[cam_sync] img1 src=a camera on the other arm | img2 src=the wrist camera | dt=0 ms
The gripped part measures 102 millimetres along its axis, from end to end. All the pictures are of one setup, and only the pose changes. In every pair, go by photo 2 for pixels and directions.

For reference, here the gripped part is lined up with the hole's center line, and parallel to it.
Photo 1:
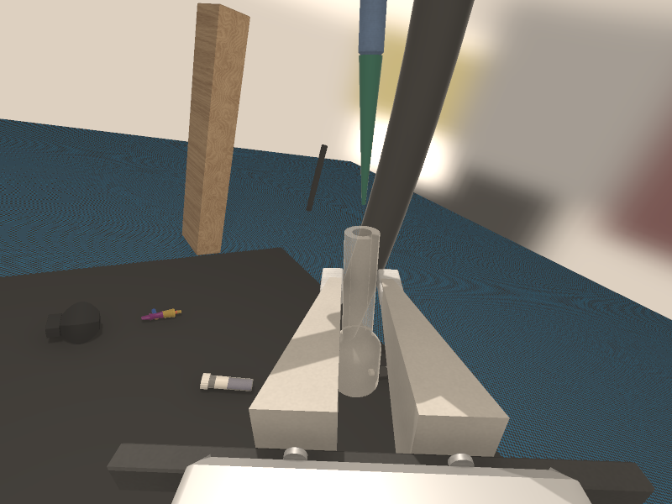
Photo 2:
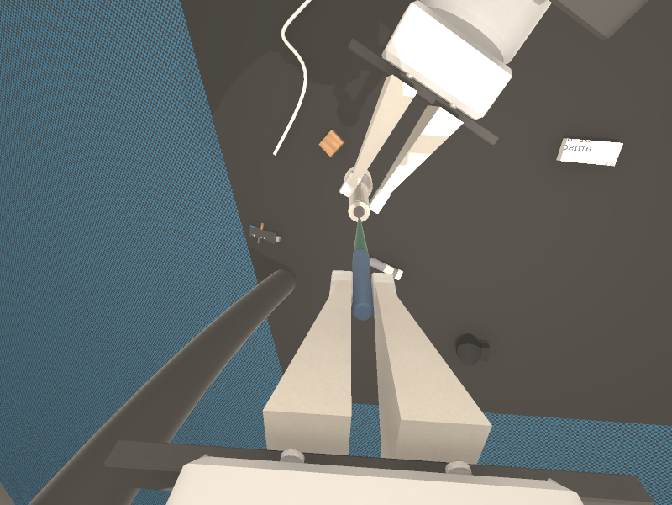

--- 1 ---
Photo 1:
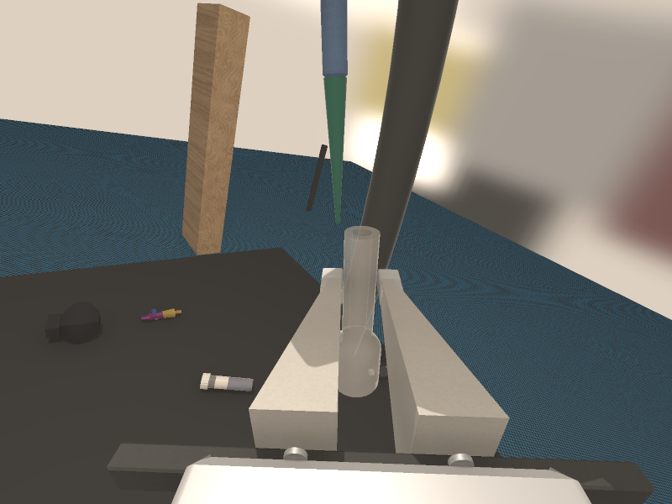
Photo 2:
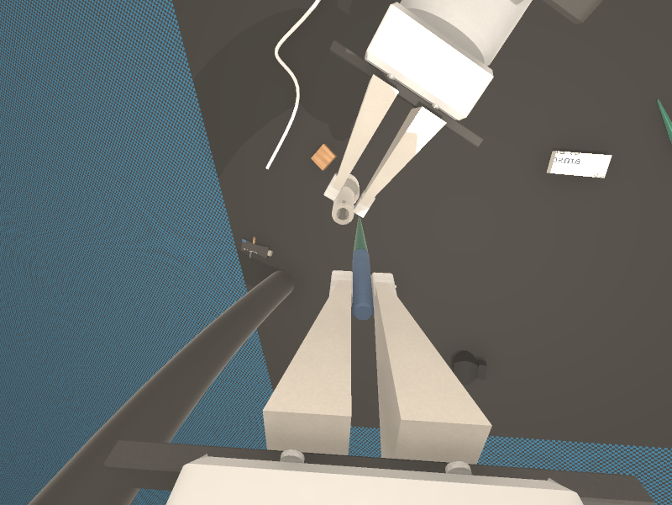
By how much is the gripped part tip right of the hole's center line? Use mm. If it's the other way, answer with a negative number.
11

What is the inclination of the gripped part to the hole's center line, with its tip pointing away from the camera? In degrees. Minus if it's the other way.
-4

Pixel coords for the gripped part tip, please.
(359, 218)

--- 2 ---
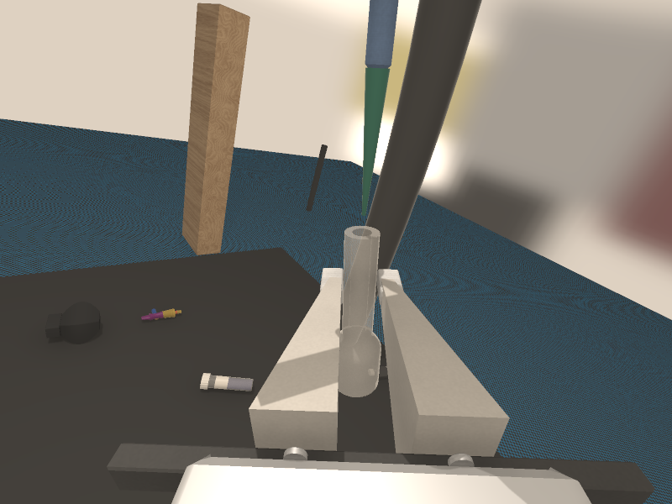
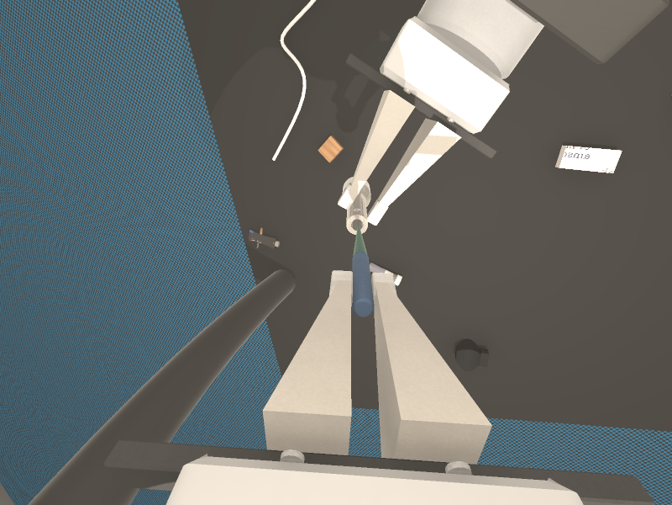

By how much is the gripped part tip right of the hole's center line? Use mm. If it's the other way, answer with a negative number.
1

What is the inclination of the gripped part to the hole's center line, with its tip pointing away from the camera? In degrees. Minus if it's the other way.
5

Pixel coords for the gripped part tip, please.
(358, 227)

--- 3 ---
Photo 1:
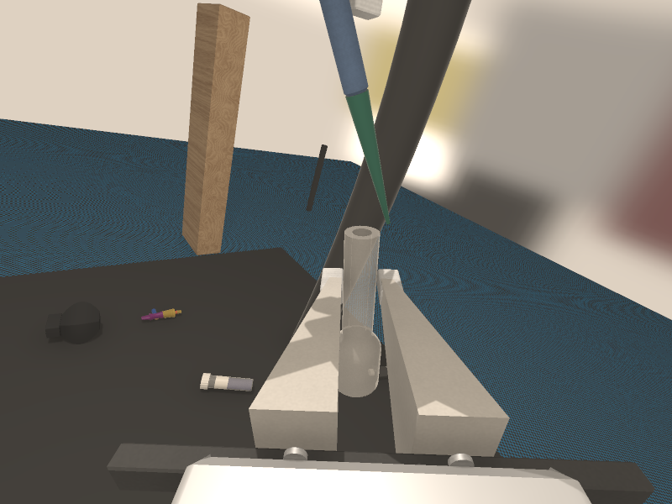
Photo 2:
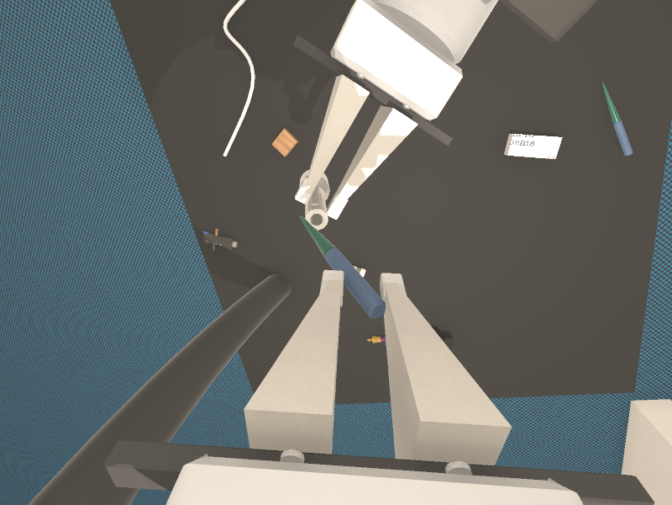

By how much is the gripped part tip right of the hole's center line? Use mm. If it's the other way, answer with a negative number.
-11

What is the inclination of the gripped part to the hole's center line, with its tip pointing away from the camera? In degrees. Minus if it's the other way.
-2

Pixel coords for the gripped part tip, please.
(300, 216)

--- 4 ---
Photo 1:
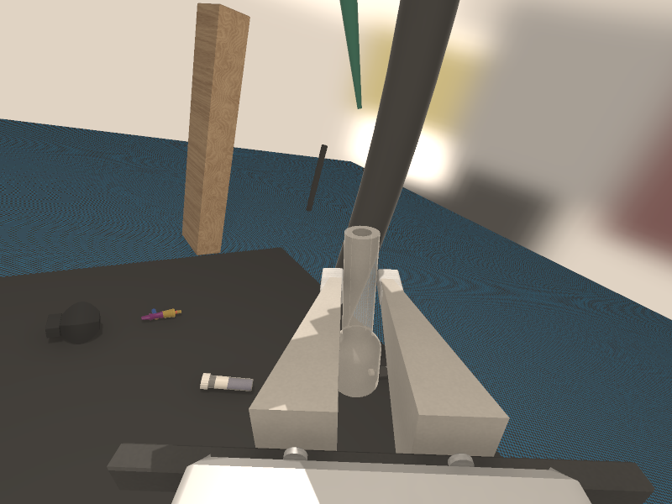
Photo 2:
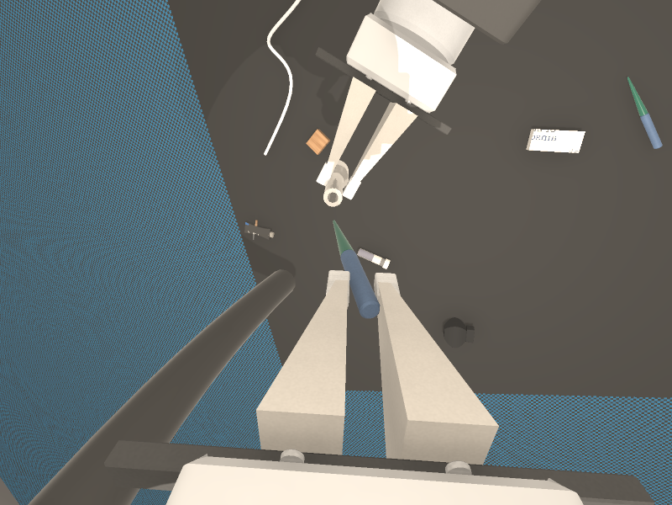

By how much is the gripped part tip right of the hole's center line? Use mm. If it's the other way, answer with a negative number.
3

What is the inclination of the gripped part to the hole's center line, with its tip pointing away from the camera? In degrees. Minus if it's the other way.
3

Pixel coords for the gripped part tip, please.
(333, 221)
